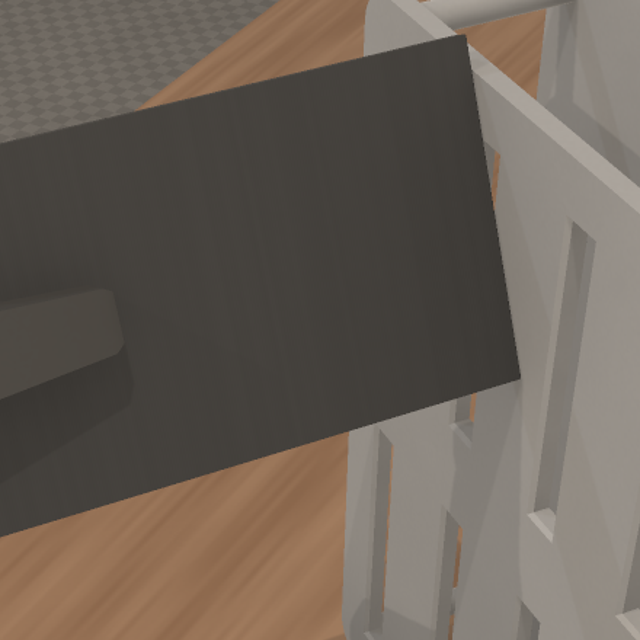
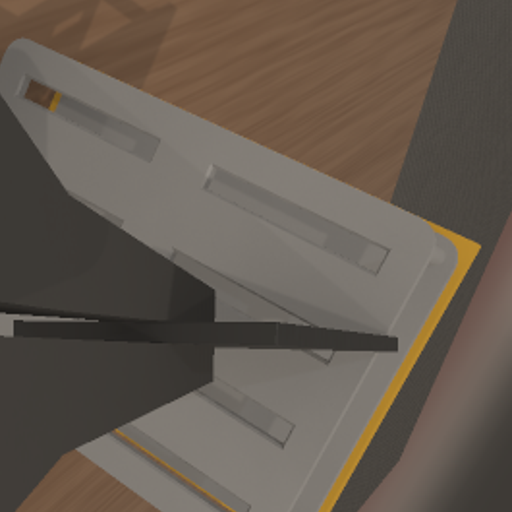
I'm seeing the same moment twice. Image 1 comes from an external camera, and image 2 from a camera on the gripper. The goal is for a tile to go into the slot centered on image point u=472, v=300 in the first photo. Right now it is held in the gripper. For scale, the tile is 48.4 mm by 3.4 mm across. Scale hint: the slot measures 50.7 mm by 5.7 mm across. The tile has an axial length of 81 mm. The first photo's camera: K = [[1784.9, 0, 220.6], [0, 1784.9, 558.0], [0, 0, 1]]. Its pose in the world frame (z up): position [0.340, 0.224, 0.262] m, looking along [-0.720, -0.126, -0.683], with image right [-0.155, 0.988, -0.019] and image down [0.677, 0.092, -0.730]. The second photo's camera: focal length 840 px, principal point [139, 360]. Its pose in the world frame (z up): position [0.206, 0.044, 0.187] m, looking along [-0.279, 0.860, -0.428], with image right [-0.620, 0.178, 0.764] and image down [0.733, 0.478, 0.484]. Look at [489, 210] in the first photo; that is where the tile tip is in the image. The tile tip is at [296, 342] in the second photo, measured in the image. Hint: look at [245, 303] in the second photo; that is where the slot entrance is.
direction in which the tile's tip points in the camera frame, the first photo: [0.91, -0.29, 0.29]
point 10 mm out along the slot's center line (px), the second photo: [230, 300]

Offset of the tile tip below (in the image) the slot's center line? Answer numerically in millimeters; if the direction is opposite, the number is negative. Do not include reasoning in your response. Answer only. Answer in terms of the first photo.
-11.6

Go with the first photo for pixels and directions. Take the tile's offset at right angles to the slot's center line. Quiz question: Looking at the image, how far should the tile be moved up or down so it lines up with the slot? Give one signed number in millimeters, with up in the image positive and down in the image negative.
-11.6 mm
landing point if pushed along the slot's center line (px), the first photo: [490, 210]
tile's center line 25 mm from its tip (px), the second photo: [259, 340]

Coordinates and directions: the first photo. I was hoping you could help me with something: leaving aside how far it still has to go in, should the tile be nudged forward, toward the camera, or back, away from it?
back

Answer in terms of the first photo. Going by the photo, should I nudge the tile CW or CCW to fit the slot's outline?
Nudge it 27° CW.

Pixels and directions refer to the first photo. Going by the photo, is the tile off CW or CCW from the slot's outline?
It's off 27° CCW.
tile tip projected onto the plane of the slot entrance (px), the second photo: [297, 342]
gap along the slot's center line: 0.2 mm
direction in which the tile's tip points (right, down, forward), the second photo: [0.49, 0.00, 0.87]
